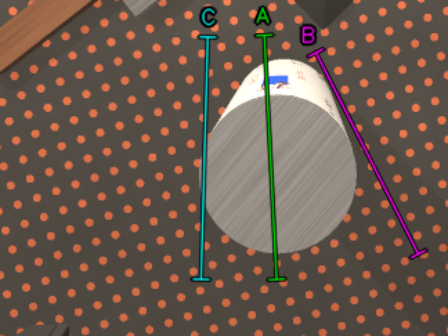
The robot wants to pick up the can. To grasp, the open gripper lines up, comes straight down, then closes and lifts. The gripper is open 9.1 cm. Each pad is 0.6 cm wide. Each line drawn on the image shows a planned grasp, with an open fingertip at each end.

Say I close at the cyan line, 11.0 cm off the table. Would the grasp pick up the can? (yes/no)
no
